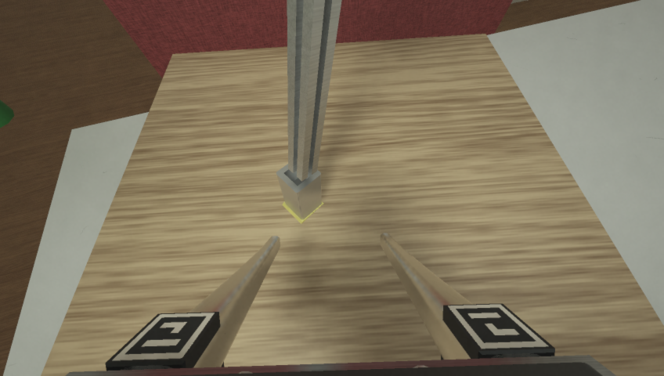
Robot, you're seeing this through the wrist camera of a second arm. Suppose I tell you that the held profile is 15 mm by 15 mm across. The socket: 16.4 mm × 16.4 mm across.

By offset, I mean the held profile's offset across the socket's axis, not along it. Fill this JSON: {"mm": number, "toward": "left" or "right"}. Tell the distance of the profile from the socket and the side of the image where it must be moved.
{"mm": 3.4, "toward": "left"}
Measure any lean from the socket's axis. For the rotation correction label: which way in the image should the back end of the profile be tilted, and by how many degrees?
Left, 8°
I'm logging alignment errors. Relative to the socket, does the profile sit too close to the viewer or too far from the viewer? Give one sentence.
It sits too close to the viewer.
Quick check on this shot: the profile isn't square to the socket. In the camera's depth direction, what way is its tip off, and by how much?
Toward the camera, 4°
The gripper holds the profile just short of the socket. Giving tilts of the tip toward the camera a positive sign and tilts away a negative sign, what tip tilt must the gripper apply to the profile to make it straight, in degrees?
-4°
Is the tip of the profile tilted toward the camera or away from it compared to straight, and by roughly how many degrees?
Toward the camera, 4°
